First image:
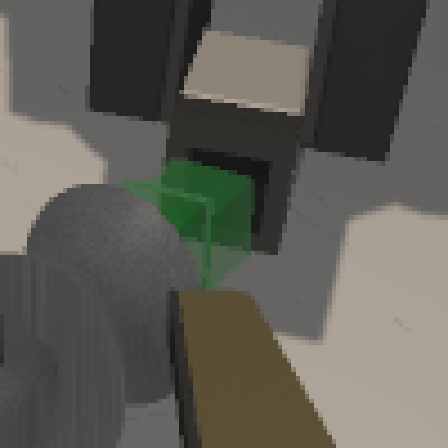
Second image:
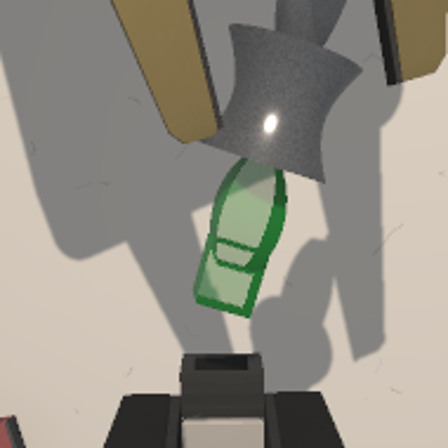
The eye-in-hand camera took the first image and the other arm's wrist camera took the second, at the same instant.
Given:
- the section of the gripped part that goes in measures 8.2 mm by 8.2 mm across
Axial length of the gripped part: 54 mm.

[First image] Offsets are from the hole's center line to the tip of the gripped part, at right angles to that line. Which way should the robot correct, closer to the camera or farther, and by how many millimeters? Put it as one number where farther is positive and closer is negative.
+4 mm
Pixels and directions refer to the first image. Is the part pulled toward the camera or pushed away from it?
pulled
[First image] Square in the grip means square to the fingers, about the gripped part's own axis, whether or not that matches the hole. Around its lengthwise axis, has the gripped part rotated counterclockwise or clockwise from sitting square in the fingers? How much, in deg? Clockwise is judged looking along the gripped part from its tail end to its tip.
clockwise, 1.5°
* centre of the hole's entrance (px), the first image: x=223, y=190
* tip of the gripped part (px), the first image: x=214, y=204
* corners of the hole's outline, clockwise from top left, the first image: x=187, y=146, x=271, y=161, x=259, y=234, x=177, y=219
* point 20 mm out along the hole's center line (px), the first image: x=191, y=293
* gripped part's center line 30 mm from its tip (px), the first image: x=57, y=346
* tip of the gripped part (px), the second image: x=220, y=305
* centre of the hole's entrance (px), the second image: x=221, y=363
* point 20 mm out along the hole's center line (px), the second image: x=219, y=228
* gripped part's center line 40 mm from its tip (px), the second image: x=308, y=5
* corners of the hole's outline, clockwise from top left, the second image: x=195, y=357, x=247, y=356, x=249, y=369, x=194, y=370
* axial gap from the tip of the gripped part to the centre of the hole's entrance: 10 mm
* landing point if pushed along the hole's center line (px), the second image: x=221, y=369
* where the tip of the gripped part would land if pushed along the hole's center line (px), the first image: x=229, y=158
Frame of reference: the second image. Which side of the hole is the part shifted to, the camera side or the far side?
The camera side, 4 mm.
